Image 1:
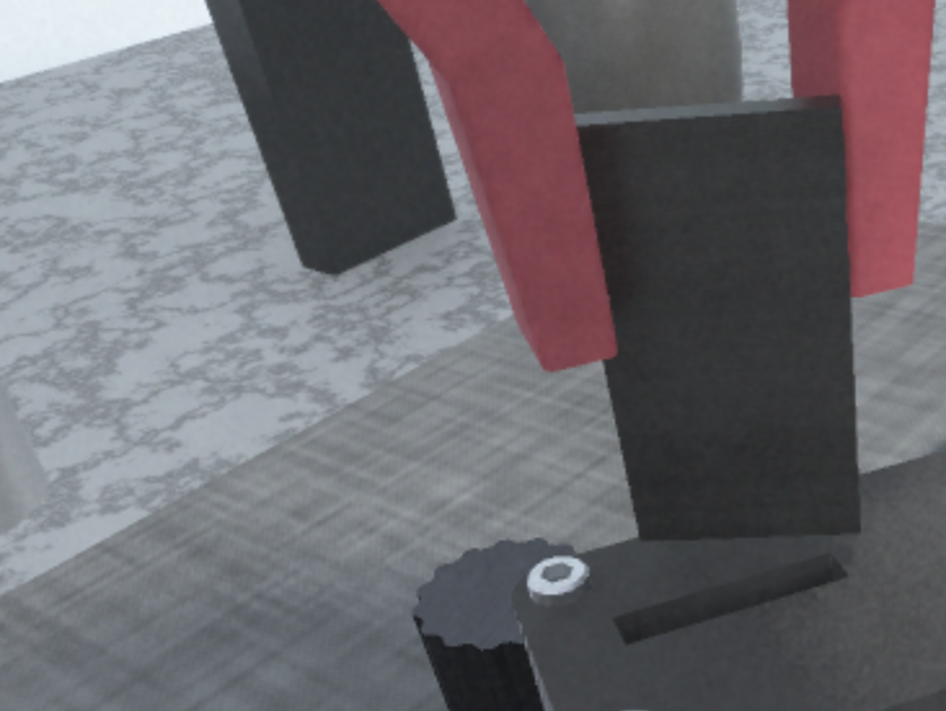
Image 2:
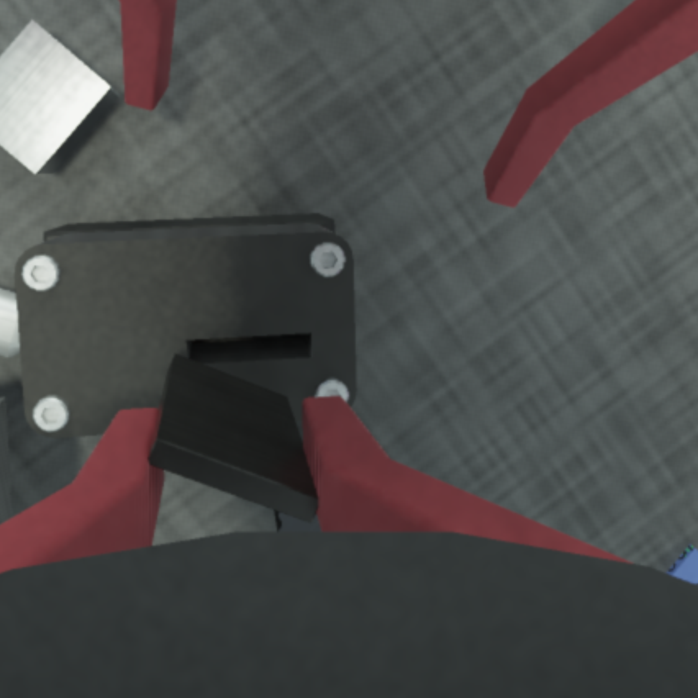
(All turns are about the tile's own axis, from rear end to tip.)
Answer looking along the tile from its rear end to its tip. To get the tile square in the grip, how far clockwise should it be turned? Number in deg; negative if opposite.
-25
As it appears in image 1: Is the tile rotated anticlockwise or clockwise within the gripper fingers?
Clockwise
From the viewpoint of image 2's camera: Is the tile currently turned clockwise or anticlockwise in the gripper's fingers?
Clockwise
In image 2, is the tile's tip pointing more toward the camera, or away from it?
Away
